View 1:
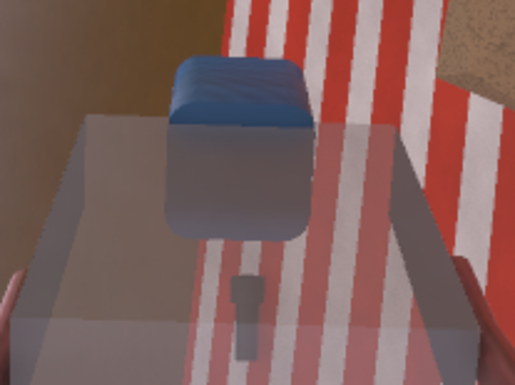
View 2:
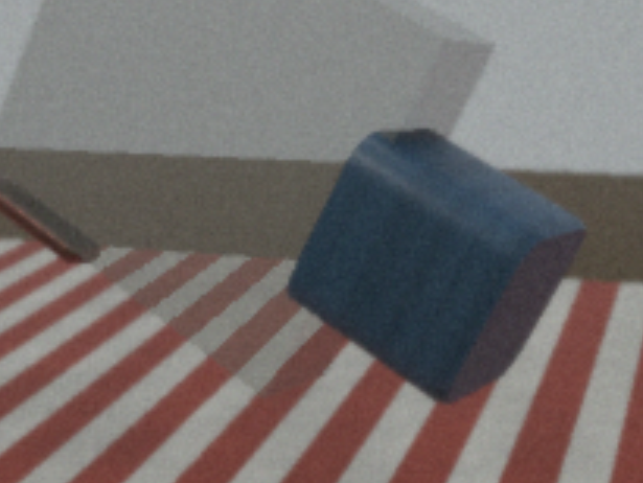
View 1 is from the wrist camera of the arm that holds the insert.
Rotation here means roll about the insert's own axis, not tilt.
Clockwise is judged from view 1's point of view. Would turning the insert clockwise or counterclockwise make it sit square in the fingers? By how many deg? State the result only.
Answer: counterclockwise, 4°
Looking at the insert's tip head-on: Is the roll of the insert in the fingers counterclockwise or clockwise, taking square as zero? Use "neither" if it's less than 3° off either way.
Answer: counterclockwise
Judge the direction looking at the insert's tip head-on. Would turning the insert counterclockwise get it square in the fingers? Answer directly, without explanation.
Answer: no
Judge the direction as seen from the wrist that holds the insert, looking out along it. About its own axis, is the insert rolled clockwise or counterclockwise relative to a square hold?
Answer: clockwise
